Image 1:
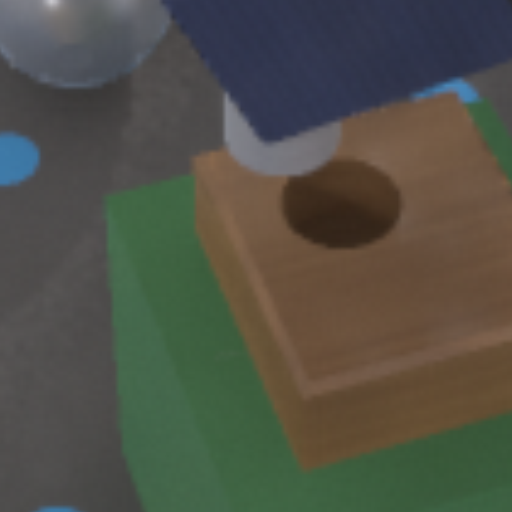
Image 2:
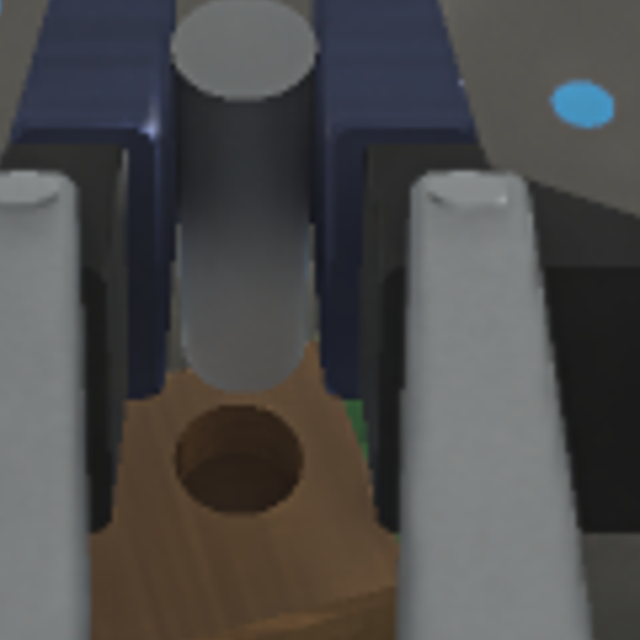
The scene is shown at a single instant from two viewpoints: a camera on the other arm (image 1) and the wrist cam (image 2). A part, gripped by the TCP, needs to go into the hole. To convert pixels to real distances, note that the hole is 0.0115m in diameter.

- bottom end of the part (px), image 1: (282,132)
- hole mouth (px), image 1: (340,202)
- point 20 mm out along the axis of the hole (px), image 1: (345,51)
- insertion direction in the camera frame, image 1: [0.04, 0.75, 0.66]
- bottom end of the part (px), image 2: (243,341)
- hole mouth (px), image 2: (239,458)
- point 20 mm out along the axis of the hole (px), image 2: (244,322)
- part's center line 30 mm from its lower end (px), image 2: (243,106)
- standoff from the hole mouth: 9.7 mm
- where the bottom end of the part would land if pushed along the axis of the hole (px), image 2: (241,405)
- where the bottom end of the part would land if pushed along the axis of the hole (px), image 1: (281,203)
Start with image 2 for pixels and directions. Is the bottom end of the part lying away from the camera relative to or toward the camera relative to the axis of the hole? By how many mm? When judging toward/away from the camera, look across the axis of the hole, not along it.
away, 5.6 mm
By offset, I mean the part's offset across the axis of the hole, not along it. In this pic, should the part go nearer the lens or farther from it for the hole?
Nearer
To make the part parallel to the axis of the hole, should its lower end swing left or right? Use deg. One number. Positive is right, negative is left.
-1.4
